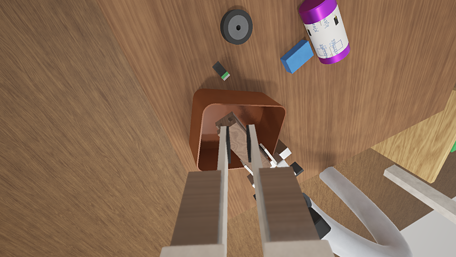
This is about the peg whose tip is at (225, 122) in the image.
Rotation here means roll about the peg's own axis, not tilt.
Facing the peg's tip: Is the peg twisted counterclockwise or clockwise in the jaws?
clockwise
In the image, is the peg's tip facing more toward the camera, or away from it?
toward
